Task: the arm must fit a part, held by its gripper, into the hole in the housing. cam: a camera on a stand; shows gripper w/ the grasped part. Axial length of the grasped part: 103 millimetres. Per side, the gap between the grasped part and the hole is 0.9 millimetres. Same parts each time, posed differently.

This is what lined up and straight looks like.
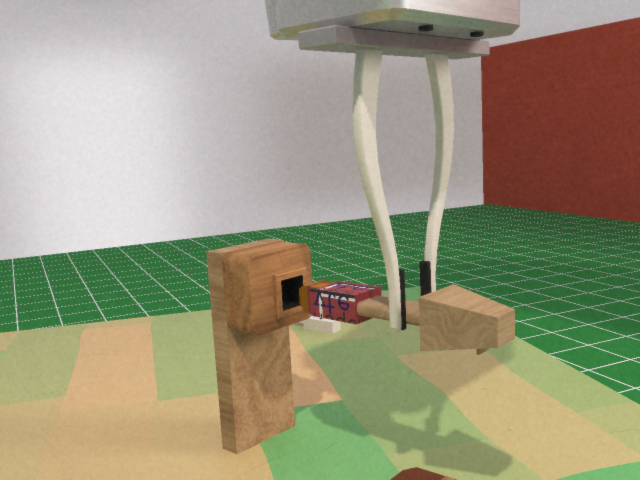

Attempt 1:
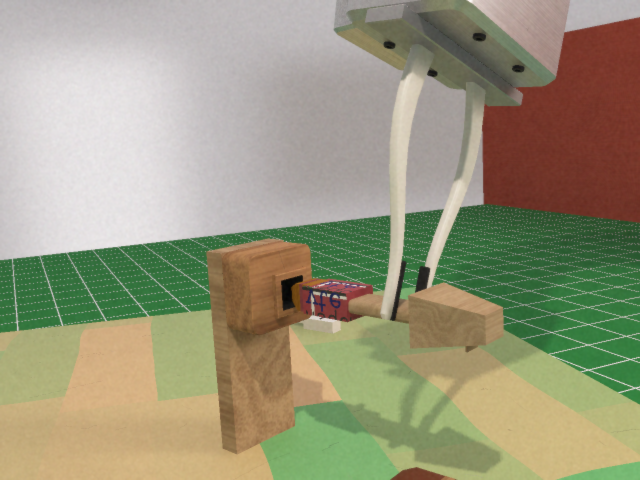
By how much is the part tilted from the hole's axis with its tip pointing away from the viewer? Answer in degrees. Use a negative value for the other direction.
0.0
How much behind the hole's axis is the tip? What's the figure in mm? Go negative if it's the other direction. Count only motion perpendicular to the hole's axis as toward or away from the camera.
-0.1
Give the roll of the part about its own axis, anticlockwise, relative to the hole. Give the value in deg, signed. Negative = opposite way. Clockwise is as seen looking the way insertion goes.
0.0
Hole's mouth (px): (292, 292)
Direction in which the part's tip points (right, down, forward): [-0.74, -0.07, 0.67]

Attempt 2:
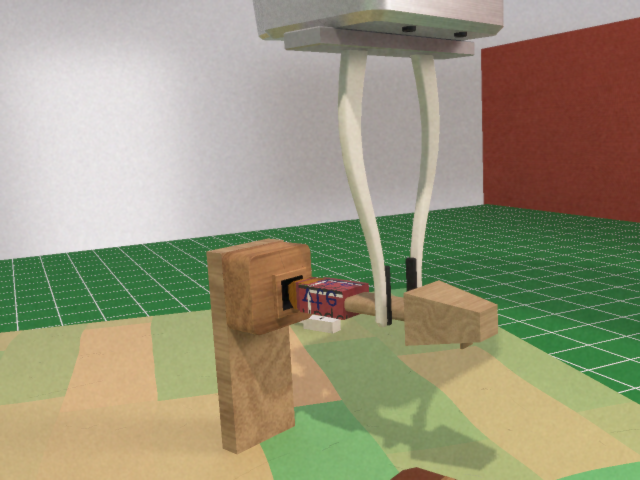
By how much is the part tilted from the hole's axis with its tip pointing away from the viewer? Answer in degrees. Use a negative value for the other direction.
0.0
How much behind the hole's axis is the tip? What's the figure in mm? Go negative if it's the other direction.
0.2
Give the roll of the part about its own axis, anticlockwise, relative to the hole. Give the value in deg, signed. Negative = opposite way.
0.0
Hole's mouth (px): (292, 292)
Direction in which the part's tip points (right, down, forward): [-0.74, -0.07, 0.67]

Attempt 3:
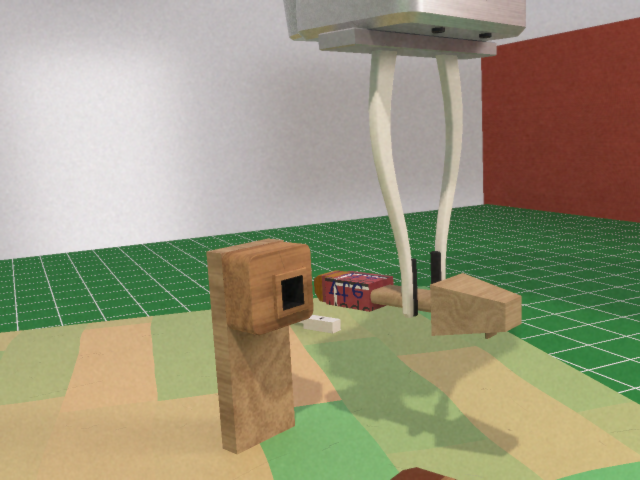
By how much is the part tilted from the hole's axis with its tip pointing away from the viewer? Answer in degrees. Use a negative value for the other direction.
0.0
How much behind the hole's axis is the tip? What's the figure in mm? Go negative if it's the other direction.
14.8
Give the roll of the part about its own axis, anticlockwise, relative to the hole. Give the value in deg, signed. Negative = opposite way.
0.0
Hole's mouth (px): (292, 292)
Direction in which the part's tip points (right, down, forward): [-0.74, -0.07, 0.67]

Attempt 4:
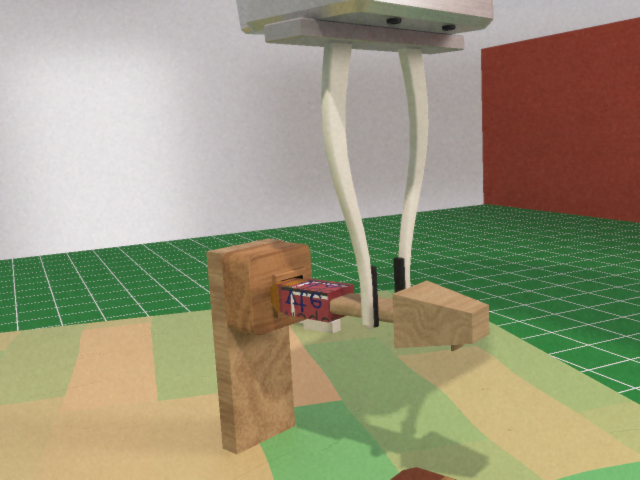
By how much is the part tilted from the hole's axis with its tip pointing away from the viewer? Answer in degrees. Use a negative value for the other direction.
-2.7
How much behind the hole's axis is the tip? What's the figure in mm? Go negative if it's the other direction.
-12.6
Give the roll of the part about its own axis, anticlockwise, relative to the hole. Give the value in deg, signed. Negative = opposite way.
0.0
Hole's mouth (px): (292, 292)
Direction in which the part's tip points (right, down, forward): [-0.77, -0.06, 0.63]

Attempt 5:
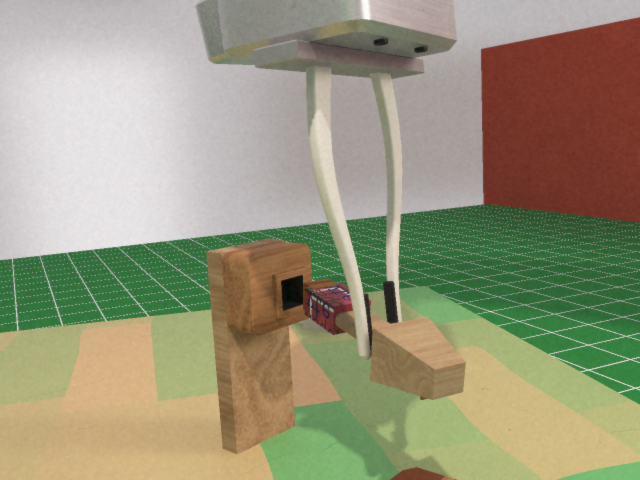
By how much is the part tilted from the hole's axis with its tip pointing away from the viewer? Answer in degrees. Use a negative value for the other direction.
16.0
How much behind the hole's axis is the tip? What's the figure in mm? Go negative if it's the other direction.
0.8
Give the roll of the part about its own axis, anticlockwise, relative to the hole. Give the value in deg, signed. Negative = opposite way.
0.0
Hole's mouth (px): (292, 292)
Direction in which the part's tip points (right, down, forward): [-0.48, -0.25, 0.84]

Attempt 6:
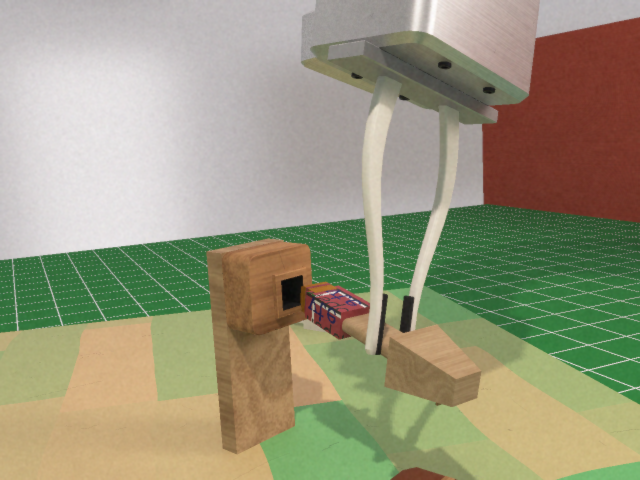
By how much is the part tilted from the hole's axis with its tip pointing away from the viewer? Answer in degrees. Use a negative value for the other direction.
8.0
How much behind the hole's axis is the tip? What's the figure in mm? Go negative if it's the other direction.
4.7
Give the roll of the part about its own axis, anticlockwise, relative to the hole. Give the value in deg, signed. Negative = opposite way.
0.1
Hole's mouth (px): (292, 292)
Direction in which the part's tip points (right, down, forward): [-0.58, -0.29, 0.76]

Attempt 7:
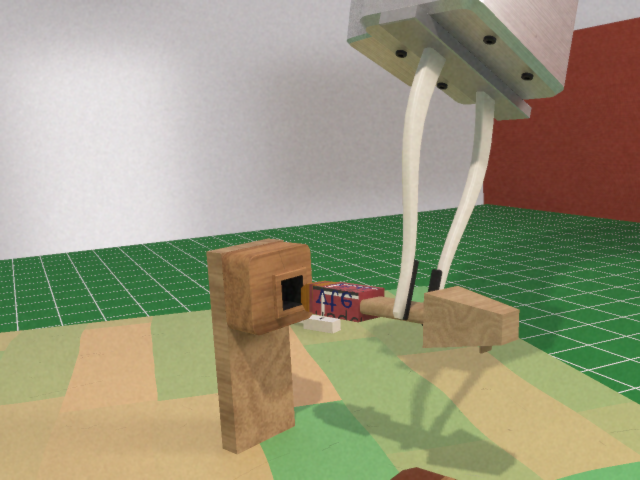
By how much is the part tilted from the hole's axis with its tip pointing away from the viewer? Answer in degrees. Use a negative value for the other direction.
-0.7
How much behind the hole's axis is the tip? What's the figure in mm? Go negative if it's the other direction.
0.2
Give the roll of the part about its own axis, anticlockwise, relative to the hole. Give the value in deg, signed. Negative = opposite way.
-5.4
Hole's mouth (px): (292, 292)
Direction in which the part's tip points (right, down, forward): [-0.75, -0.07, 0.66]
